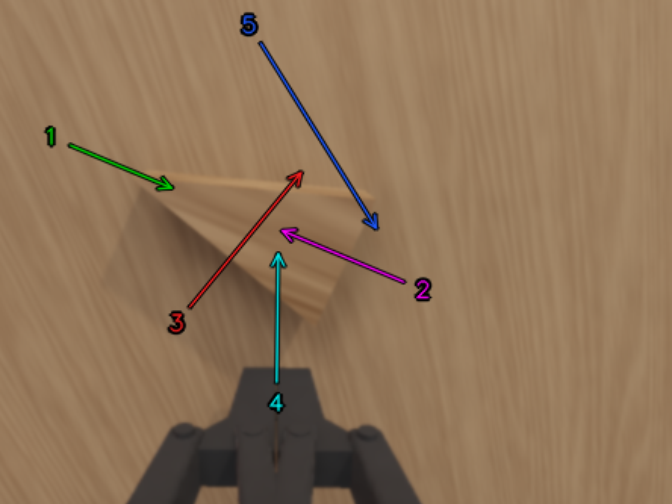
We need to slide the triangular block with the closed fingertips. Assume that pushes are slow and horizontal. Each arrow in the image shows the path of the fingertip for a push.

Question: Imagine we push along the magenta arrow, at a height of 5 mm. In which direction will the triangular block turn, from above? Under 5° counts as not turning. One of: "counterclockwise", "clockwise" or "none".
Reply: none
